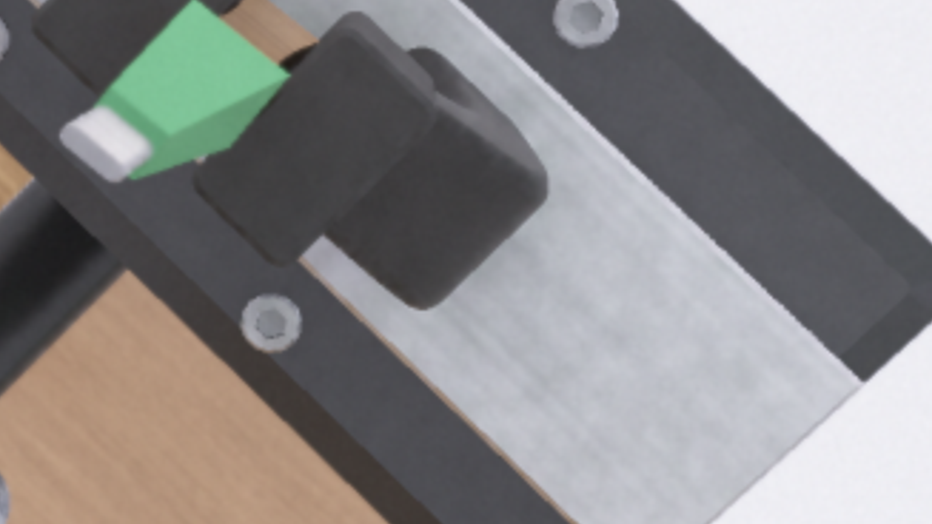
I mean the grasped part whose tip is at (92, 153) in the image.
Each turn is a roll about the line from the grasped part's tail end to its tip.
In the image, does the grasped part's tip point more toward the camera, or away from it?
toward
